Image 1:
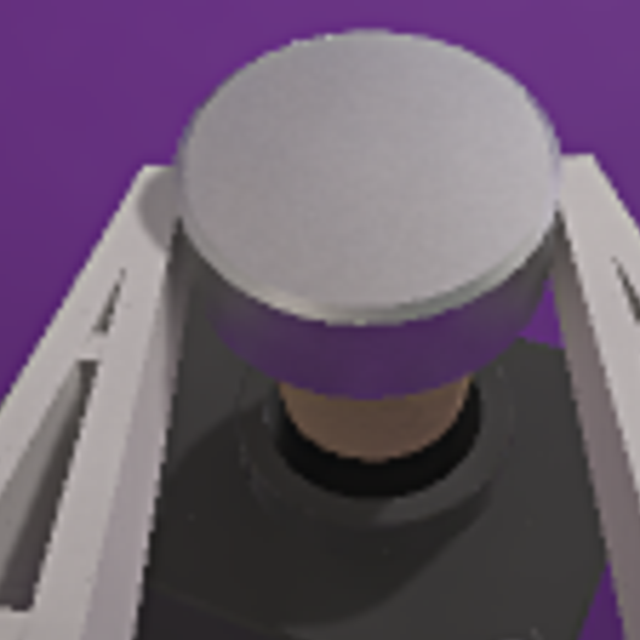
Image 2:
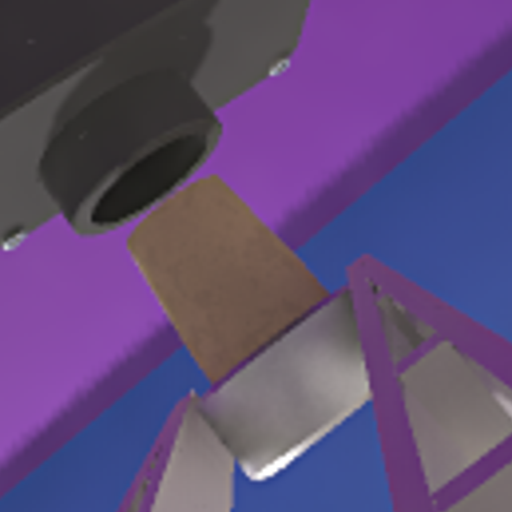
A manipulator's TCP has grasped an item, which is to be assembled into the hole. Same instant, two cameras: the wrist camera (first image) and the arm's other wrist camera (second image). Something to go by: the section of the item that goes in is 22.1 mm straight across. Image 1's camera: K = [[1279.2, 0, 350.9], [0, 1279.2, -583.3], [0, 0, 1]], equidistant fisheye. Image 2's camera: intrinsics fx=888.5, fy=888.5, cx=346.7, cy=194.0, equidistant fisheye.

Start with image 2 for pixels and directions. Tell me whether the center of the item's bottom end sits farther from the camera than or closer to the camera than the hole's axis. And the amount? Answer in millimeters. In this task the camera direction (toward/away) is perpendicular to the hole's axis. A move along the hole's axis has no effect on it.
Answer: 0.0 mm

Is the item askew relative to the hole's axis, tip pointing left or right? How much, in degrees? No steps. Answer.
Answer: 0°

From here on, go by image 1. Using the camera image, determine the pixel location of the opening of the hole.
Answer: [374, 409]

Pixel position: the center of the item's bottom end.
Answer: [374, 383]

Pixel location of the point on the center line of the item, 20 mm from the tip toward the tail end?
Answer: [371, 286]

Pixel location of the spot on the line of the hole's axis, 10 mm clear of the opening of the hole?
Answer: [373, 368]

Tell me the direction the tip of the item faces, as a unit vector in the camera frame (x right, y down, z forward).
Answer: [0.03, 0.95, 0.32]

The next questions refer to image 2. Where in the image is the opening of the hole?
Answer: [150, 180]

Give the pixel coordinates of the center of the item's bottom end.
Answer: [173, 212]

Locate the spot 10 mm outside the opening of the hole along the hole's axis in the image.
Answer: [187, 230]

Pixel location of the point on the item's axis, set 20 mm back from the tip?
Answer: [252, 315]

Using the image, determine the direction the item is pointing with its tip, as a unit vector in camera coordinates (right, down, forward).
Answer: [-0.62, -0.77, 0.14]

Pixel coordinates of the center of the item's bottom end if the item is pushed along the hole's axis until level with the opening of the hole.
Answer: [150, 180]

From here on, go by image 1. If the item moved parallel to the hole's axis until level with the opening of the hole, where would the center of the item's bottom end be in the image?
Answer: [374, 409]
